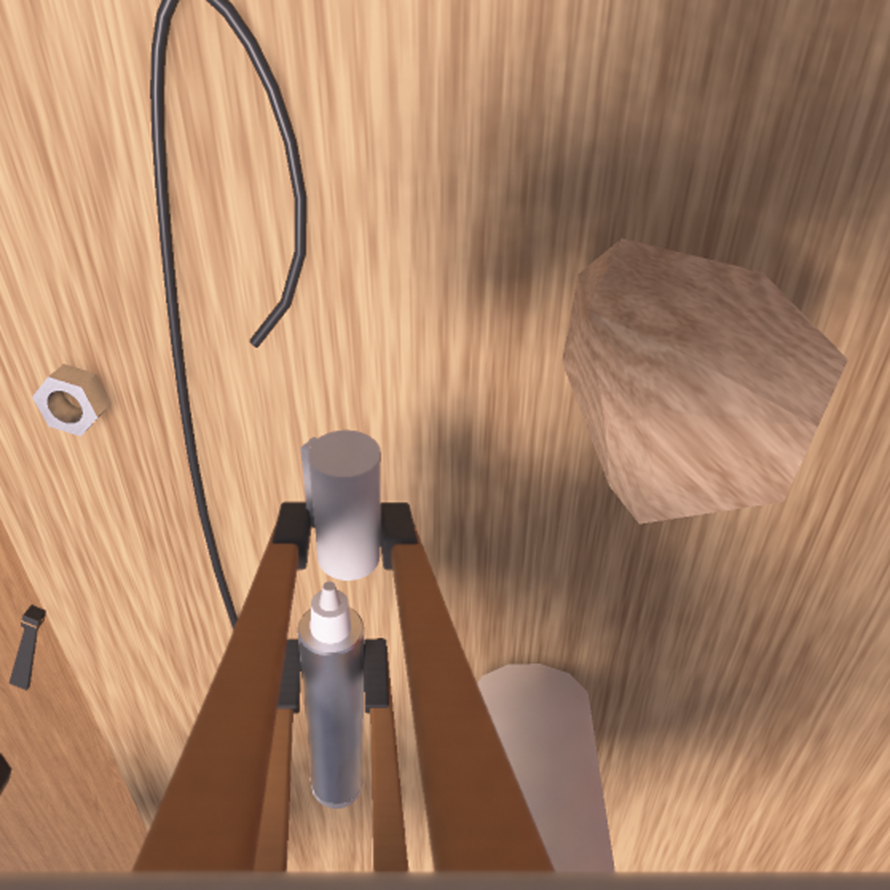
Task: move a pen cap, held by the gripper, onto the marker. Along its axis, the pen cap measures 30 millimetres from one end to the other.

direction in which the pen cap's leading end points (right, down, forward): [0.03, 0.72, 0.69]
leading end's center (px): x=348, y=556
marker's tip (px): x=329, y=586
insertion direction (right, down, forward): [0.01, 0.76, 0.65]
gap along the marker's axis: 22.6 mm
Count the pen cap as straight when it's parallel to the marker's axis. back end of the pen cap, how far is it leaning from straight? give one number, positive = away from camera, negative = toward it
-3.4°
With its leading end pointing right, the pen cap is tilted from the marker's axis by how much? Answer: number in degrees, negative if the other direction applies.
+1.2
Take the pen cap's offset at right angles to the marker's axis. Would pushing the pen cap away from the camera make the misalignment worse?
No
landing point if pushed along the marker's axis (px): x=349, y=622
